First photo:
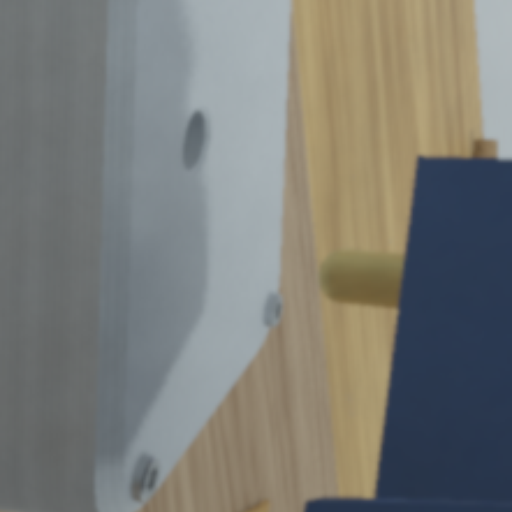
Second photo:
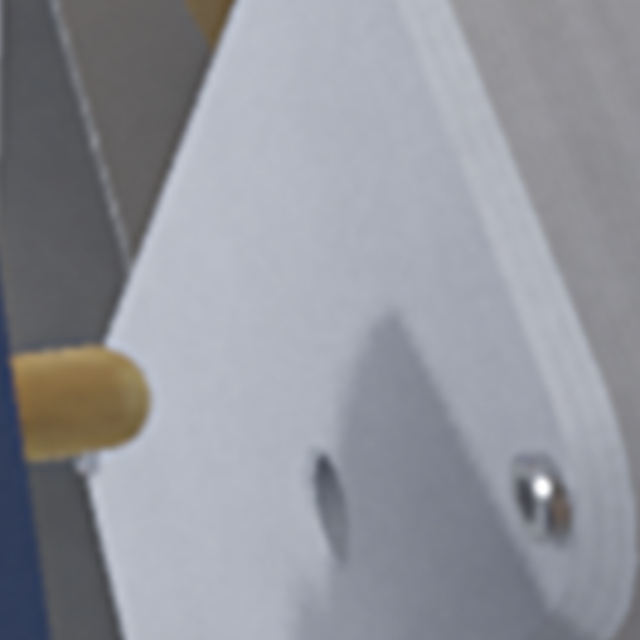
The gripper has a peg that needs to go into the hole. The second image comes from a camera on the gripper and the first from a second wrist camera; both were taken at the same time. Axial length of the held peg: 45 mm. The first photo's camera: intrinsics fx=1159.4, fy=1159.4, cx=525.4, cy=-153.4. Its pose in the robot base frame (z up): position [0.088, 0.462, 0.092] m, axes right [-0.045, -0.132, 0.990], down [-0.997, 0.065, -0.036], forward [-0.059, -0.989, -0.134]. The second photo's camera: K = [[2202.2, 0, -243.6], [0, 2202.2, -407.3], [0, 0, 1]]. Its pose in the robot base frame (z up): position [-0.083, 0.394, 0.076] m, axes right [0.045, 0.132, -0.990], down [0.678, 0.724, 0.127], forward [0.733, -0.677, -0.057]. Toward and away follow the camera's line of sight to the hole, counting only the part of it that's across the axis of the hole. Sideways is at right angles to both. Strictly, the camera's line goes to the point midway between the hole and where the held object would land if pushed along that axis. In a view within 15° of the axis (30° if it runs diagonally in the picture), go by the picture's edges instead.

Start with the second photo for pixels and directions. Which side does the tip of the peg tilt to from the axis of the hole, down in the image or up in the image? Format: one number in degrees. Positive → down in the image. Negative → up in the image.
-1
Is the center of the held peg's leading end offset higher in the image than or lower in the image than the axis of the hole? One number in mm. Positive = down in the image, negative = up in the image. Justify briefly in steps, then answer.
Tip at (149, 392), hole at (326, 508)
Gap along the axis ≈ 12.9 mm
Pushed straight in, it lands at (372, 367)
Its miss has a component of 134.7 px up in the image
Scale that way ≈ 18.75 px/mm
Offset = 134.7 / 18.75 = 7.2 mm
So: -7.2
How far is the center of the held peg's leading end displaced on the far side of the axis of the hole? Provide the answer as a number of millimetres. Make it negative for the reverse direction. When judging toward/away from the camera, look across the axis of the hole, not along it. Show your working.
The second photo: tip at (149, 392), hole at (326, 508)
The first photo: tip at (319, 273), hole at (197, 140)
Let g be the gap along the axis, d the offset away from the second photo's camera, and s the offset downward in the second photo
s ≈ -7.2 mm
In the second photo it looks 8.2 mm out along the axis: 0.95 g + 0.32 d + 0.01 s = 8.2
In the first photo it looks 12.2 mm across the axis (down is positive): -1.0 d - 0.01 s = 12.2
Solving: g = 12.8 mm, d = -12.1 mm
So: -12.1
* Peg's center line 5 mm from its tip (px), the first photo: (365, 277)
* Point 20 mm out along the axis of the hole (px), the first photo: (385, 159)
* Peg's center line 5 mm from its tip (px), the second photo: (61, 403)
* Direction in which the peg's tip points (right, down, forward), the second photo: [0.99, -0.08, 0.12]
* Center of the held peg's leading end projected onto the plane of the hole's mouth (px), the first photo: (202, 259)
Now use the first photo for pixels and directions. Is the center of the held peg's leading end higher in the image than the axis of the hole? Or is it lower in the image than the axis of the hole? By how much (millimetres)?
Lower, 11.8 mm
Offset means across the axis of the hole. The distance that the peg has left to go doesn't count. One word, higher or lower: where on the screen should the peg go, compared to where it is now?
higher
